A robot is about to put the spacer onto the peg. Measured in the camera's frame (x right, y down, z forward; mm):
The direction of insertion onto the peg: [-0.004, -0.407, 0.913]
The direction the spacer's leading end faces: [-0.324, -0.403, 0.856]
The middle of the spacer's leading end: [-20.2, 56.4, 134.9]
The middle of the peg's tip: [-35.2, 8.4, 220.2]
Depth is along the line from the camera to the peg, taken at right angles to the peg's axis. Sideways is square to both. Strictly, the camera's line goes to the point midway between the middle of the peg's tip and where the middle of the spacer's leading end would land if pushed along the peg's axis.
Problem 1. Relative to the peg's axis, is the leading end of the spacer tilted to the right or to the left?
left

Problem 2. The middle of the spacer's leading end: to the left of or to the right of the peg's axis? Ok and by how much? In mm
16 mm right

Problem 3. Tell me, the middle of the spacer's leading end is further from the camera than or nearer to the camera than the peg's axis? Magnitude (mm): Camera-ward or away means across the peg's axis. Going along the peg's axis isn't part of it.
5 mm further
